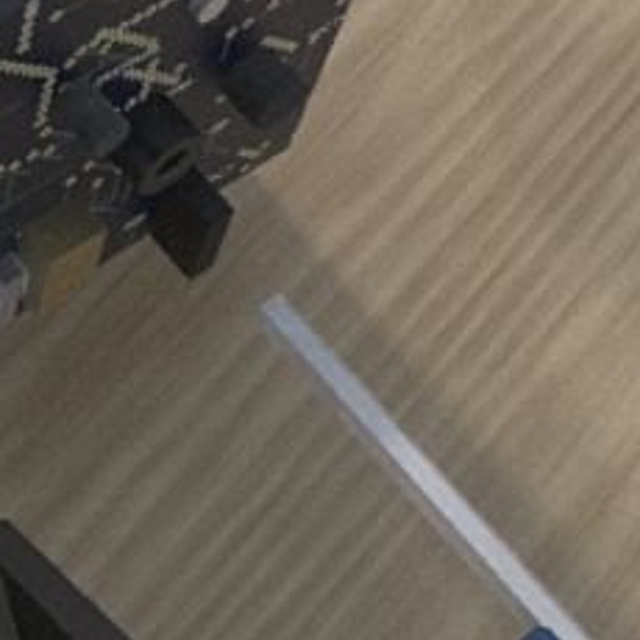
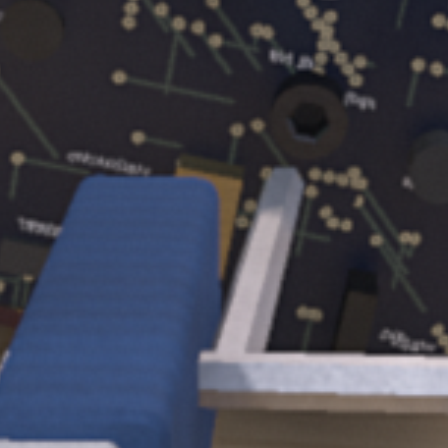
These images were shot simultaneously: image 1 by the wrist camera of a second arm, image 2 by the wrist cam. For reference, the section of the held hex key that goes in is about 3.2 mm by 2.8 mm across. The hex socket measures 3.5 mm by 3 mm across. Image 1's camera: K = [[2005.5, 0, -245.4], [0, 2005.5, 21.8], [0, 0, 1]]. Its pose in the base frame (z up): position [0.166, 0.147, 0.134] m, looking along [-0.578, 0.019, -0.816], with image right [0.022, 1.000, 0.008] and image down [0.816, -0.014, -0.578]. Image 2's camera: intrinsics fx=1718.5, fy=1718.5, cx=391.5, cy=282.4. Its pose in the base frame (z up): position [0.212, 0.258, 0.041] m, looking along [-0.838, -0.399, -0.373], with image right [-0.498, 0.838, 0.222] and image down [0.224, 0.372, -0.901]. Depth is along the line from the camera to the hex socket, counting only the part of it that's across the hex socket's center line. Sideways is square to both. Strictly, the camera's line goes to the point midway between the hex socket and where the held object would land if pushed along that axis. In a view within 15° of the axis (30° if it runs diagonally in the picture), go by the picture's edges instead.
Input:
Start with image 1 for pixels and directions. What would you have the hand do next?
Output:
Swing the held hex key's tail end 6° further from the camera, pivoting on its tip. Twist it 11° clockwise, as seen from its tail end. Move the held hex key 1.9 mm to the right and 0.6 mm nearer to the camera. Then guide it straight in.
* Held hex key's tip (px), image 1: x=265, y=305
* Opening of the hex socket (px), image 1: x=172, y=165
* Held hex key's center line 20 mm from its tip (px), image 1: x=443, y=504
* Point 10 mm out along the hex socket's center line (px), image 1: x=254, y=255
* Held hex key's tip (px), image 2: x=284, y=183
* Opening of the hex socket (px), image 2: x=308, y=122
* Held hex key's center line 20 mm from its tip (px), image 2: x=266, y=248
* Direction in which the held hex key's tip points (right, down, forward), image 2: [0.01, -0.29, 0.96]
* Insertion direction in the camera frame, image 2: [-0.02, -0.39, 0.92]
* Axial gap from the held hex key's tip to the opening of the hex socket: 13.4 mm
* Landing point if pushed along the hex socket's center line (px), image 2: x=289, y=134
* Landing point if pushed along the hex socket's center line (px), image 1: x=156, y=182
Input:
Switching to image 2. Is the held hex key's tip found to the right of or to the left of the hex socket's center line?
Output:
Left
